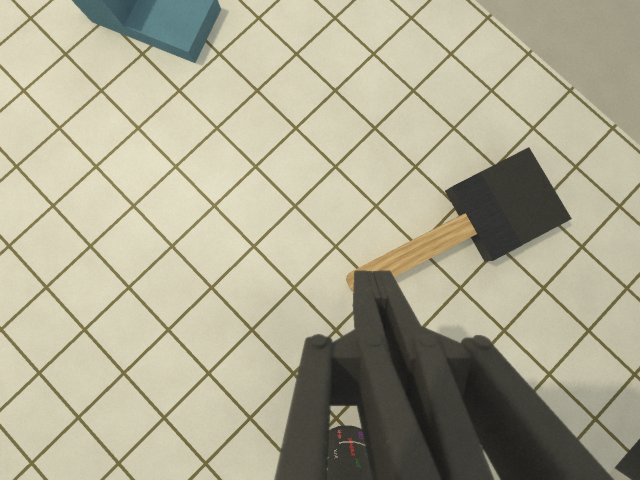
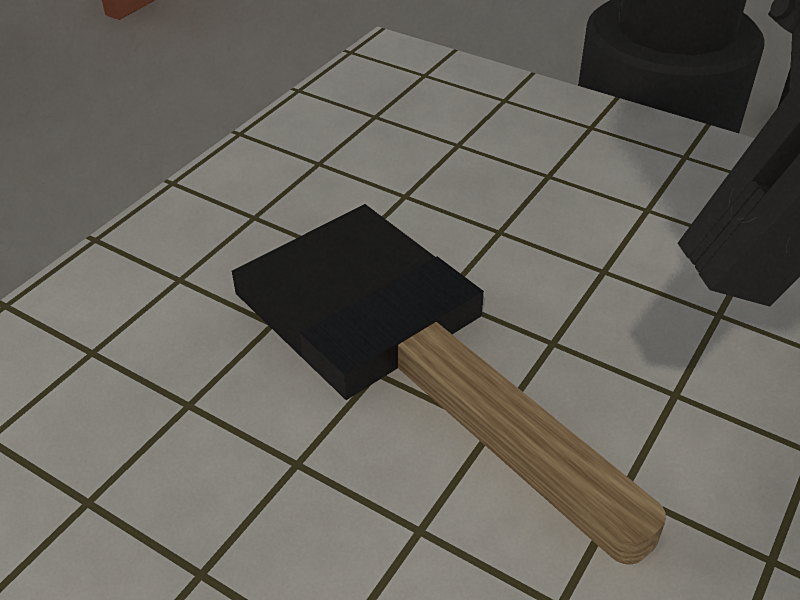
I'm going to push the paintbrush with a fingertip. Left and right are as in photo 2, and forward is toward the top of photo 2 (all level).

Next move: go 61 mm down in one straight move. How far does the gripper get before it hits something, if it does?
All the way
